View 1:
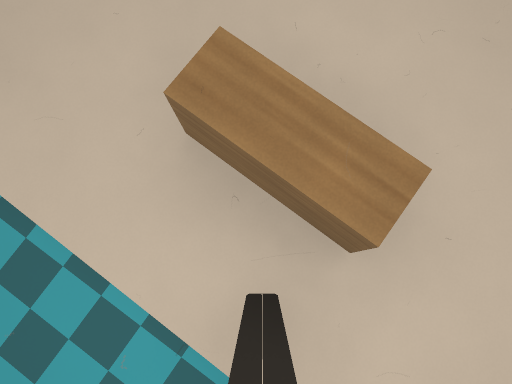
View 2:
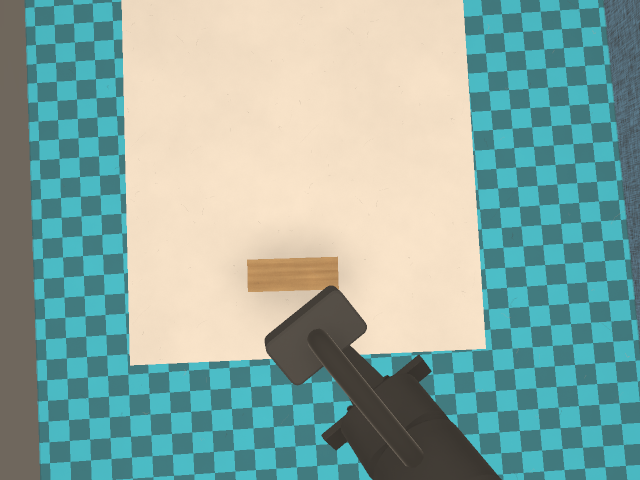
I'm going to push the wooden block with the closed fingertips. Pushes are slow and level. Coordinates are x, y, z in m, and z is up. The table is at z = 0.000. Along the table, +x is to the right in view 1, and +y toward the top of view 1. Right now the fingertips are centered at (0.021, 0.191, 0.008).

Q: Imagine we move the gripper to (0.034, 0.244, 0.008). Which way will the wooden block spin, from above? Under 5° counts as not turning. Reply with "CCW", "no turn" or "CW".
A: CCW

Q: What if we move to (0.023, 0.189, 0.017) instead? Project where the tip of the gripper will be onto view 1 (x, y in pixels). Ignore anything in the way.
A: (270, 310)

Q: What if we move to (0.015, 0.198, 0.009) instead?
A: (244, 280)
